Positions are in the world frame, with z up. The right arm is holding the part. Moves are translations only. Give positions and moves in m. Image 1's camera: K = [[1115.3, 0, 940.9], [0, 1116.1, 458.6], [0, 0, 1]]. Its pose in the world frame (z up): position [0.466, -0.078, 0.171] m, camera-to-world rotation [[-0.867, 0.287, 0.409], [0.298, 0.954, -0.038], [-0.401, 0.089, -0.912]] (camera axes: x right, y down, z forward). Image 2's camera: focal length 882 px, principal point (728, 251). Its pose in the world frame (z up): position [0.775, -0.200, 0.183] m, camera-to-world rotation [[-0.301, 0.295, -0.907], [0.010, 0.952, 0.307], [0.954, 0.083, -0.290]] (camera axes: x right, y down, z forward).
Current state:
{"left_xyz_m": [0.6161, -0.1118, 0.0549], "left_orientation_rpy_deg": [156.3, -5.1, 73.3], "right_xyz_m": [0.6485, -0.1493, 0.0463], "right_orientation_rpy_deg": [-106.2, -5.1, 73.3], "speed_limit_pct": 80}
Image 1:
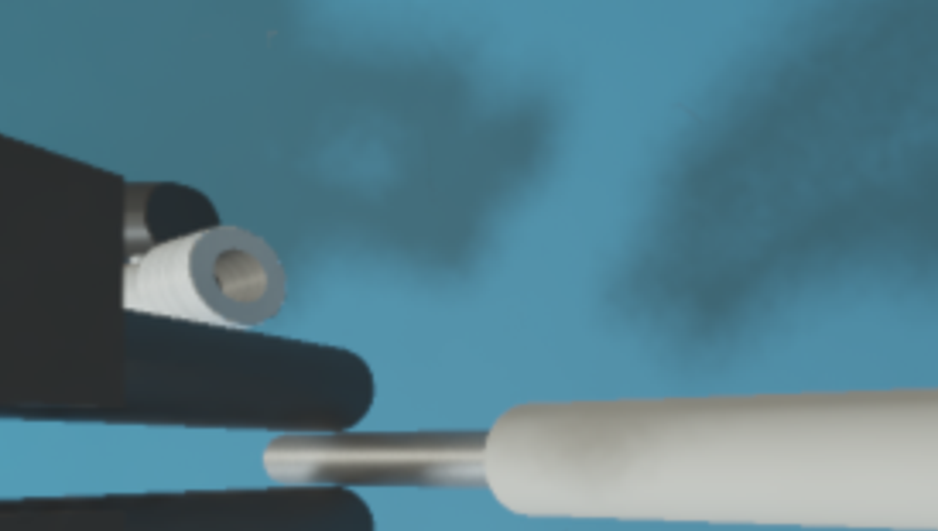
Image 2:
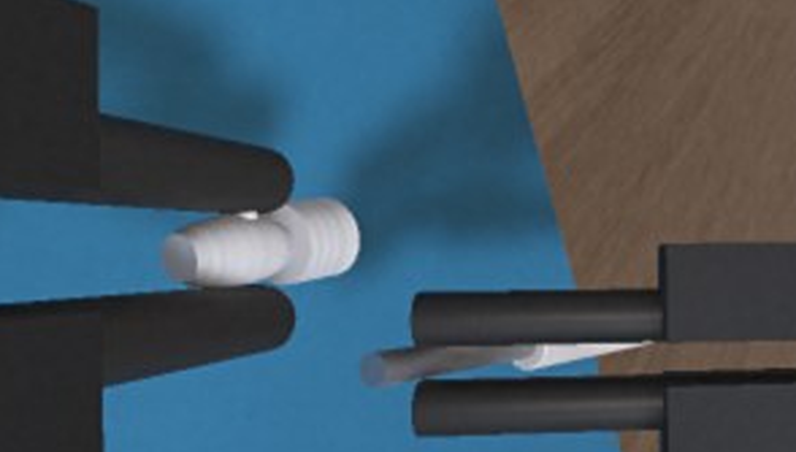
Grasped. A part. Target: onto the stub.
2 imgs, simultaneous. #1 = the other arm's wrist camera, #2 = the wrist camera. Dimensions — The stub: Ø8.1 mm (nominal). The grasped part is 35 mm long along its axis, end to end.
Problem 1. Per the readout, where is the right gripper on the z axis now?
0.0463

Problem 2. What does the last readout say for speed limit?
80%

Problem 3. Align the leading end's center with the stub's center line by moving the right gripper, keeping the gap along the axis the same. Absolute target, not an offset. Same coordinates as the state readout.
[0.6570, -0.1207, 0.0480]
